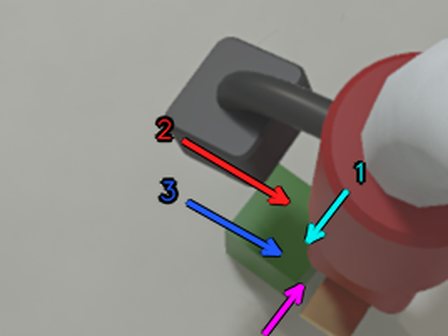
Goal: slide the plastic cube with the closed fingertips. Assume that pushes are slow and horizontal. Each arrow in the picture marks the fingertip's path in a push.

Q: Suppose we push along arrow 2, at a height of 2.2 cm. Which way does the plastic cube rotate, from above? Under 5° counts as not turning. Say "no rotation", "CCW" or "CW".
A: CW

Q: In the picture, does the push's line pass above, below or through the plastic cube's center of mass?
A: Above it

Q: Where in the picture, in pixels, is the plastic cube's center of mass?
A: (285, 234)

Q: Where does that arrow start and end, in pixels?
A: From (184, 141) to (286, 201)
